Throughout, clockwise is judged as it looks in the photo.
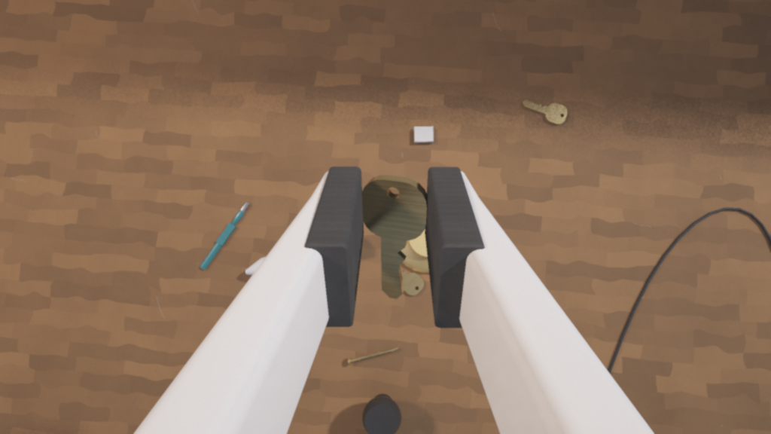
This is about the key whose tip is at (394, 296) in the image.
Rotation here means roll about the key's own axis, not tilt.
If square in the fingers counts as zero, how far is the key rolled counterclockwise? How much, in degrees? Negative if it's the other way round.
-15
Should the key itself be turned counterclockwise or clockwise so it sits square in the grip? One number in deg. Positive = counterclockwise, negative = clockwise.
15
